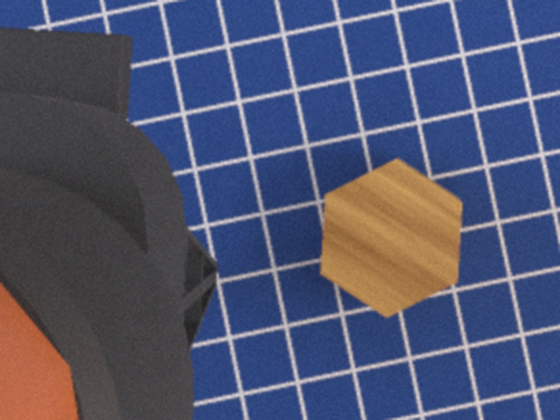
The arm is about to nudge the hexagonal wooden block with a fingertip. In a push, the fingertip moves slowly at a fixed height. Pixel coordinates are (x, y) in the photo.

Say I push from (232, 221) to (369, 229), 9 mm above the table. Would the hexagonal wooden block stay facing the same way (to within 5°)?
Yes
